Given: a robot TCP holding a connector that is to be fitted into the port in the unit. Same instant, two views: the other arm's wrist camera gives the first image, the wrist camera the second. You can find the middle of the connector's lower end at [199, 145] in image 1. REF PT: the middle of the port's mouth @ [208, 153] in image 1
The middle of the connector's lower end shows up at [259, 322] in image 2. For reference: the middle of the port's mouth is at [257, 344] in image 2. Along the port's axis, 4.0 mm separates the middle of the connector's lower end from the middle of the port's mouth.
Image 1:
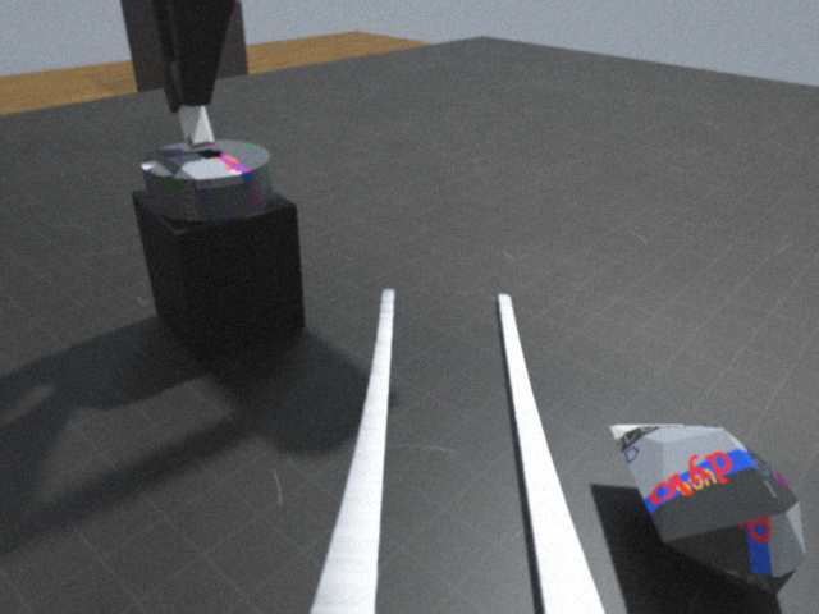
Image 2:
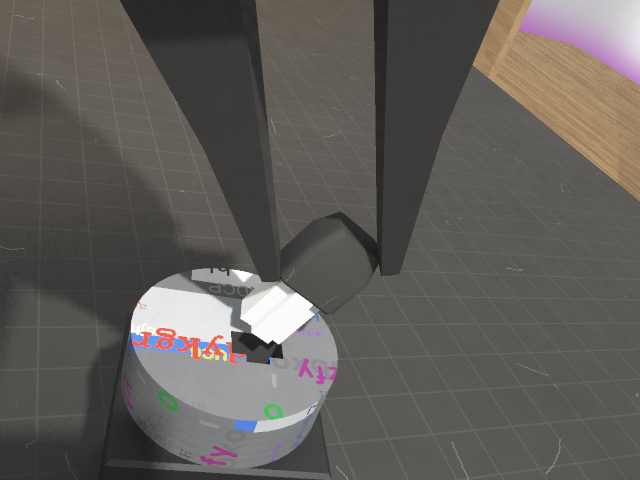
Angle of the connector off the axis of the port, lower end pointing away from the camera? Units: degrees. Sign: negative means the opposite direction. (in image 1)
-26
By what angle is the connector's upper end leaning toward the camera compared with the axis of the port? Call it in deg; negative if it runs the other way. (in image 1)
-26
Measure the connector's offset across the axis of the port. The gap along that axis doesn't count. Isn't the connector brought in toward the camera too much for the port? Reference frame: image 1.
Yes
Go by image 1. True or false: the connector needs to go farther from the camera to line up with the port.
True
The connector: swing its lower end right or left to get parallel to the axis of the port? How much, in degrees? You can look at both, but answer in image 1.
8° left
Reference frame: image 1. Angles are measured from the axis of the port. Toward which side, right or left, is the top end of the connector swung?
left
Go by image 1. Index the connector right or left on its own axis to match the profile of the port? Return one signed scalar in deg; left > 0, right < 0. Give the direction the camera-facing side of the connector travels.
-7
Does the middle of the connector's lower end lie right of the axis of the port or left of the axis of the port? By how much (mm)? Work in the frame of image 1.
3.0 mm left
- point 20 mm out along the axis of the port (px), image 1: [201, 102]
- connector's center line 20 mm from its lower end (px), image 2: [319, 270]
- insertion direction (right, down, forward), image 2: [-0.30, 0.79, 0.54]
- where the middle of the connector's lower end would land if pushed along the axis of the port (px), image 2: [255, 334]
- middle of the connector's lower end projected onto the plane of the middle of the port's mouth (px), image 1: [200, 155]
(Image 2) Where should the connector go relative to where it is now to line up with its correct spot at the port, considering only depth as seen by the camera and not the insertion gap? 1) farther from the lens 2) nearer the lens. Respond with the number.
2
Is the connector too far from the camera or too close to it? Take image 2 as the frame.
Too far from the camera, by 3.0 mm.
